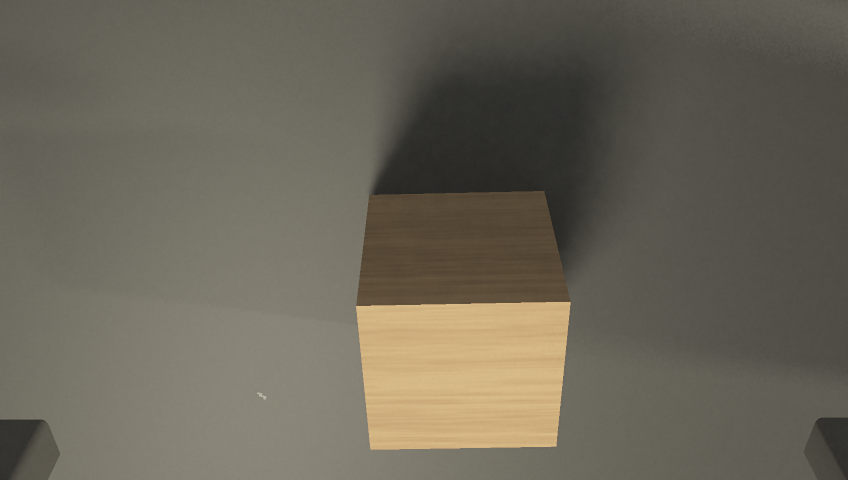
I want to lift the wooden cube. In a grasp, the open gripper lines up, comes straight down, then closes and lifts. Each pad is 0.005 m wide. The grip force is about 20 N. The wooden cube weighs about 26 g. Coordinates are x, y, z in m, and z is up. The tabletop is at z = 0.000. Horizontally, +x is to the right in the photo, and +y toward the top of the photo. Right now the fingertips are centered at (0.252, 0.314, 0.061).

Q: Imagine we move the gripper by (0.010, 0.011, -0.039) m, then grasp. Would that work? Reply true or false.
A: false

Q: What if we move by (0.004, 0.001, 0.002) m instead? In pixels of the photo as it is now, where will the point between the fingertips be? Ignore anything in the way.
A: (461, 437)
